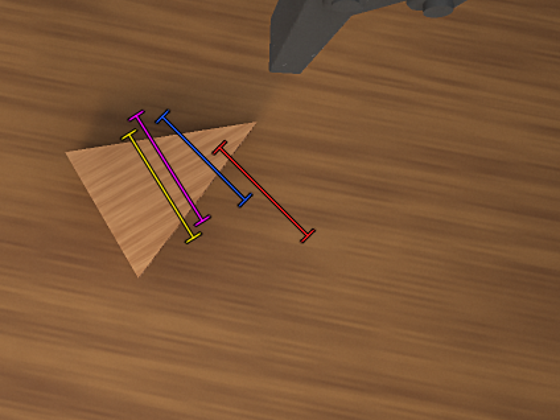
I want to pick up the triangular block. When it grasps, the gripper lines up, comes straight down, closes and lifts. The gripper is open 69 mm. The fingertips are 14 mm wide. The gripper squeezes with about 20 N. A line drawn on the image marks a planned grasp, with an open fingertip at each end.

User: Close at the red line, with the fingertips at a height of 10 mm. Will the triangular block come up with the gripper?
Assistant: No.
